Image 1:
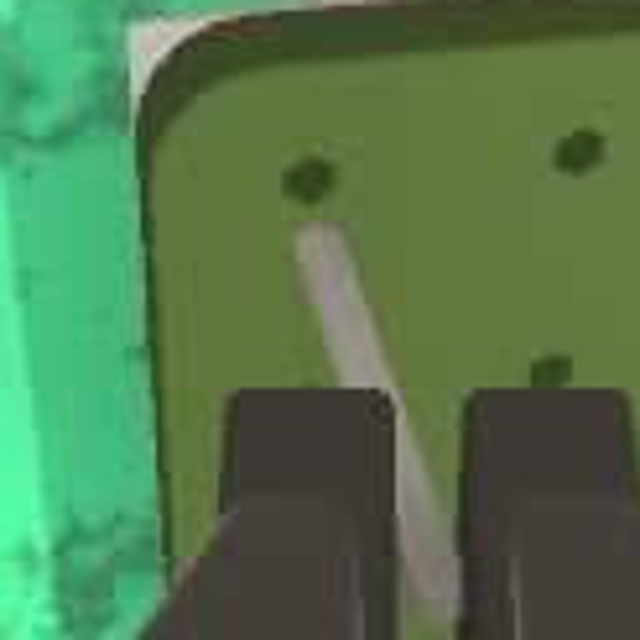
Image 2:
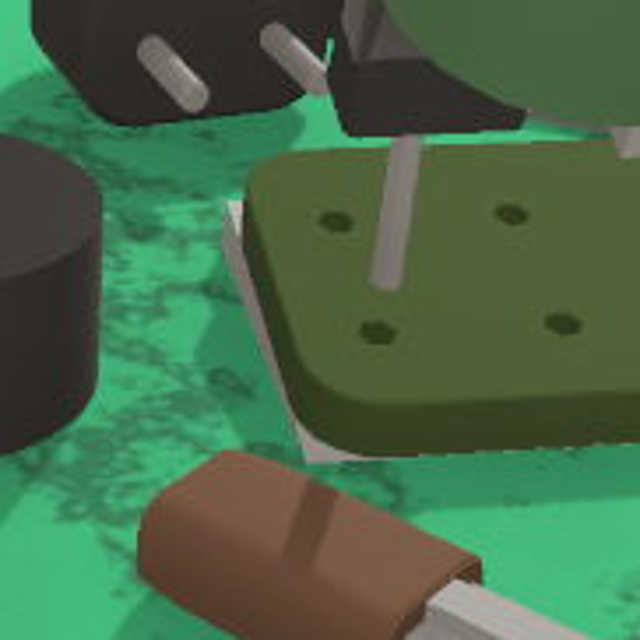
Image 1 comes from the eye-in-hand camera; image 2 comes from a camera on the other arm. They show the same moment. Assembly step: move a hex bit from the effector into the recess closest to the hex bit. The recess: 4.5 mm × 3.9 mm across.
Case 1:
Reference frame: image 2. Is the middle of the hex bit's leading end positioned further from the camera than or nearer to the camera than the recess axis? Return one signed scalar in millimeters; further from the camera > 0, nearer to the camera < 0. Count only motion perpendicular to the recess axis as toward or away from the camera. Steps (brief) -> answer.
Image 2: tip at (385, 282), recess at (377, 332)
Image 1: tip at (316, 241), recess at (309, 181)
Let g be the gap along the axis, d the offset away from image 2's camera, and s the offset to the right in image 2
s ≈ 0.1 mm
In image 2 it looks 5.7 mm out along the axis: 0.79 g + 0.62 d = 5.7
In image 1 it looks -1.1 mm across the axis (right is positive): 0.81 d - 0.59 s = -1.1
Solving: g = 8.2 mm, d = -1.3 mm
So: -1.3
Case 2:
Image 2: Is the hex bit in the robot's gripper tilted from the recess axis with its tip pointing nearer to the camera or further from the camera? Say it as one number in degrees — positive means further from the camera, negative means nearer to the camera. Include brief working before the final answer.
If it were straight, the hex bit would be seen about 53° from end-on
It's seen about 53° from end-on
Its tail end leans 53 - 53 = 0°
So: 0
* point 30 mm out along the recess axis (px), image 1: (401, 434)
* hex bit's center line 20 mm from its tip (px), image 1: (377, 416)
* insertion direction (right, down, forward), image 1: [-0.22, -0.69, 0.69]
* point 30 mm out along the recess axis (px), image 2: (410, 115)
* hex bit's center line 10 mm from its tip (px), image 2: (396, 210)
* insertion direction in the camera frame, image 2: [-0.08, 0.82, 0.57]
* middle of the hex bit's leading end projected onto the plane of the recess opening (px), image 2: (377, 339)
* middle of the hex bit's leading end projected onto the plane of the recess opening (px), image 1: (294, 180)
